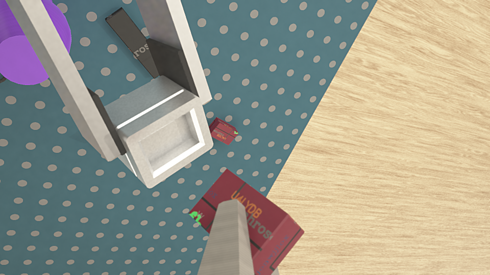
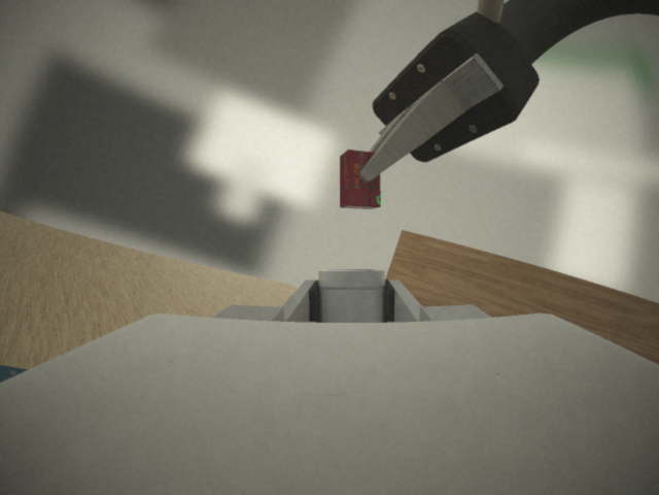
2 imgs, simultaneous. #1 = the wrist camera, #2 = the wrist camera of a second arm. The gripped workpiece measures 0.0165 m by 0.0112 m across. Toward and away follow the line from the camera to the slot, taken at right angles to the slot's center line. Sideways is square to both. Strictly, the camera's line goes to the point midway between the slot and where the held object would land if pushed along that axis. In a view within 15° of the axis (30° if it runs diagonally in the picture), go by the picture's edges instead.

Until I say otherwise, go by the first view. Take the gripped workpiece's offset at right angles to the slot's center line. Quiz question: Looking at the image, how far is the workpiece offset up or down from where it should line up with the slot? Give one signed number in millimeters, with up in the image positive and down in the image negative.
-4.6 mm
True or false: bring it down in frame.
False
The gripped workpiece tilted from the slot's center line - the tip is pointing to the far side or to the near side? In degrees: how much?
Far side, 3°
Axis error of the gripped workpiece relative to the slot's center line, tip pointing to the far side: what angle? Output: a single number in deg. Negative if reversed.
3
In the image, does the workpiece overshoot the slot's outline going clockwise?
No.
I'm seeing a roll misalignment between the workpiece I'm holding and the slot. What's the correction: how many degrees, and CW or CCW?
21° CW
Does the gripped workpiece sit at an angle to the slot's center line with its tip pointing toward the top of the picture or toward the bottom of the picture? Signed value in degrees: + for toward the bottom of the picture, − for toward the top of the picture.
0
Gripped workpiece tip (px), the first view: [216, 198]
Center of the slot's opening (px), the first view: [173, 143]
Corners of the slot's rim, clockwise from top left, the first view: [141, 142], [191, 112], [201, 143], [155, 173]
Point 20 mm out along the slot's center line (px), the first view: [207, 170]
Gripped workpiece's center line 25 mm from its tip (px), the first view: [273, 246]
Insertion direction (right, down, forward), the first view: [-0.63, -0.41, 0.65]
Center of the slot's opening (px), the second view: [351, 269]
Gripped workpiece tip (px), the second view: [359, 207]
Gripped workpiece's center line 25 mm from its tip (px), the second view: [359, 156]
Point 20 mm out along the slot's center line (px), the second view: [351, 226]
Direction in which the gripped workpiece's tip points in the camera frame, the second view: [-0.01, 1.00, 0.03]
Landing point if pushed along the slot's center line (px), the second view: [360, 269]
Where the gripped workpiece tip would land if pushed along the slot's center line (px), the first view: [165, 154]
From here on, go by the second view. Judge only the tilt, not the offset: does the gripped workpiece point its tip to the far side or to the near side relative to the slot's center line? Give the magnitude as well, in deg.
Far side, 3°
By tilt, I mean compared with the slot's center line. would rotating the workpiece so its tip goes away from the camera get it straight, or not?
no
